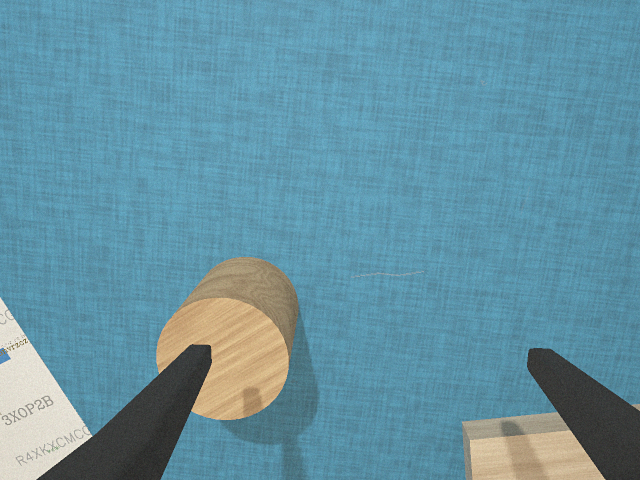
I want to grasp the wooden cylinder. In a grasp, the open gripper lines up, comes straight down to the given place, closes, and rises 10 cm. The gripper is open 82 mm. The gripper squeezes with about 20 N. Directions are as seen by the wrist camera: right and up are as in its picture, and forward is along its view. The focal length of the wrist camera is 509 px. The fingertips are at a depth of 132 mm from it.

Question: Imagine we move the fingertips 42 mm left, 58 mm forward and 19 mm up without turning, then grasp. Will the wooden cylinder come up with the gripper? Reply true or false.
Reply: false

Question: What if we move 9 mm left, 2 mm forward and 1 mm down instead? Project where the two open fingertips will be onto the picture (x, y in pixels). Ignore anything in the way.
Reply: (180, 357) and (491, 361)

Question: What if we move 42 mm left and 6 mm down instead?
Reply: (49, 378) and (363, 382)

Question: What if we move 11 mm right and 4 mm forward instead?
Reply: (256, 350) and (563, 354)

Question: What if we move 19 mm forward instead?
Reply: (225, 340) and (501, 343)

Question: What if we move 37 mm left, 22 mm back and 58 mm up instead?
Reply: (17, 110) and (395, 111)

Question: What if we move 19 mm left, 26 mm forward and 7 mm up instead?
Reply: (167, 311) and (430, 314)

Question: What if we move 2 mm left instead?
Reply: (203, 354) and (519, 358)

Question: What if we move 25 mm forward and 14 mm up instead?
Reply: (228, 291) and (493, 294)
